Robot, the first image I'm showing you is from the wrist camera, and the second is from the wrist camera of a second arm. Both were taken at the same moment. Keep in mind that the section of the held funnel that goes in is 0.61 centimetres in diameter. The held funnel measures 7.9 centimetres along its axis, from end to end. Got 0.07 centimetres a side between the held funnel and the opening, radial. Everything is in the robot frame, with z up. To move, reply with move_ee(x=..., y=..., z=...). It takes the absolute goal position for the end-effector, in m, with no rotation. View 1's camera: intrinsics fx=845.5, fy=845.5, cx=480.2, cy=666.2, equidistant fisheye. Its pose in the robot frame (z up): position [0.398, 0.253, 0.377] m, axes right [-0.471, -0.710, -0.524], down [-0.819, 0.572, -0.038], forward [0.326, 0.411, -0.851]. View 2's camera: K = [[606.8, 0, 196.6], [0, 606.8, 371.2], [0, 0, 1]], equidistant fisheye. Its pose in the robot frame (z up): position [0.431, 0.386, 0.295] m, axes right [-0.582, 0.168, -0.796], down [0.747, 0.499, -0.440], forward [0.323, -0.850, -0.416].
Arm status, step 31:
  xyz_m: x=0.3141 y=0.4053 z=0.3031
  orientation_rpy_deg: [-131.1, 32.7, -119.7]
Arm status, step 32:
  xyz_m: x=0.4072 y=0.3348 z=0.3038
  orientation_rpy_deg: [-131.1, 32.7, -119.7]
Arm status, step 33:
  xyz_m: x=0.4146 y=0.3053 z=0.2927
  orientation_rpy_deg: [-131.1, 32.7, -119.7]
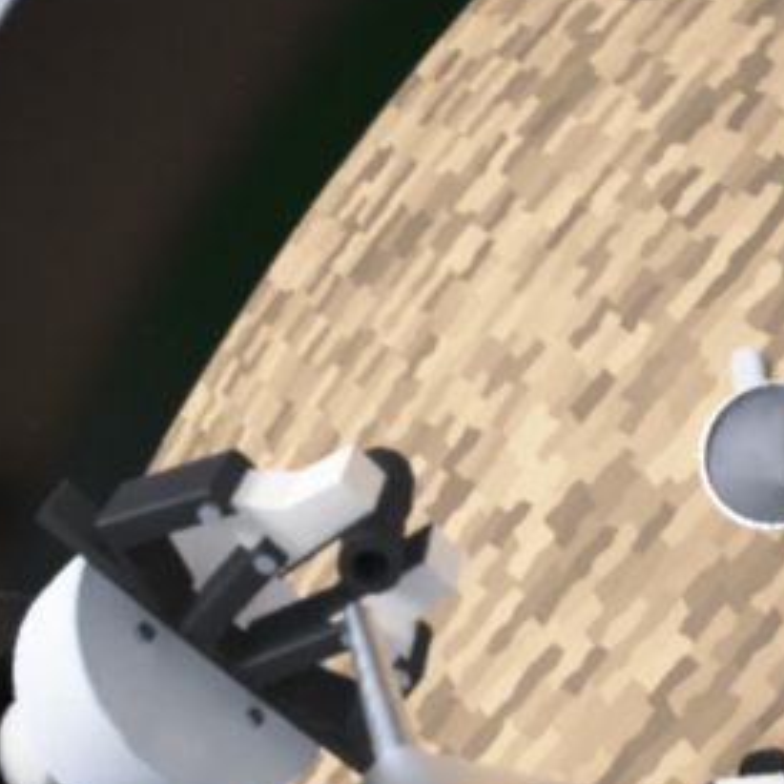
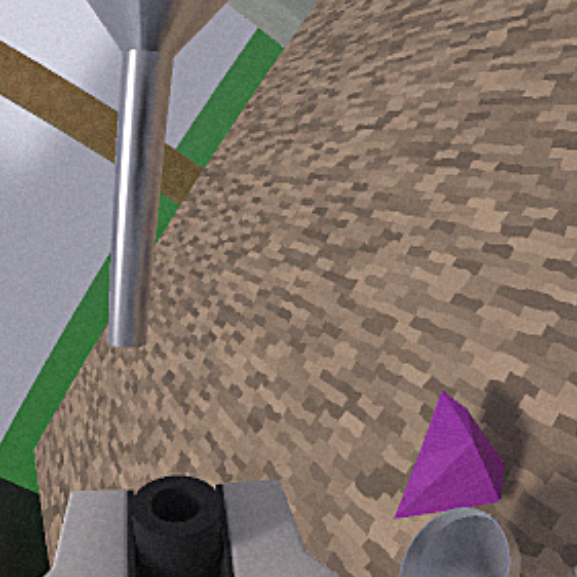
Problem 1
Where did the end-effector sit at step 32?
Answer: x=0.4072 y=0.3348 z=0.3038
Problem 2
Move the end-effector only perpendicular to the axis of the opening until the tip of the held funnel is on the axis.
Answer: move_ee(x=0.4118, y=0.3094, z=0.2891)
